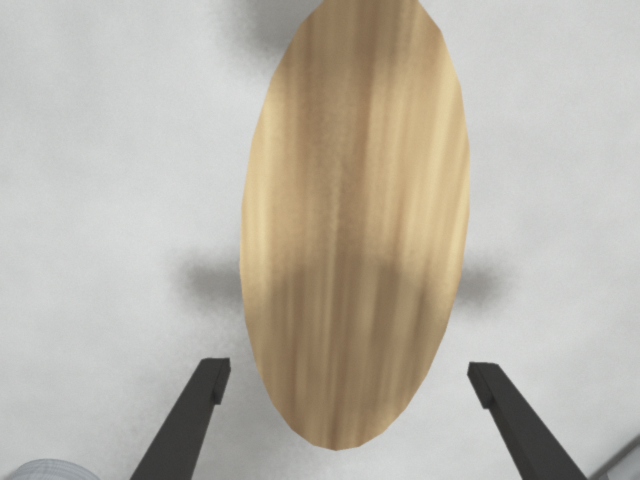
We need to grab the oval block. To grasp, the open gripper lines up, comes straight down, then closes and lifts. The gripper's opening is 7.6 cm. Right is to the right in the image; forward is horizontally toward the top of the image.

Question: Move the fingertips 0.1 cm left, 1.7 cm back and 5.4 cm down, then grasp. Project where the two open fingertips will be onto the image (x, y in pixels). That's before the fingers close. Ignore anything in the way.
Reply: (255, 313) and (419, 316)

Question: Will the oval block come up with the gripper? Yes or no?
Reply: Yes
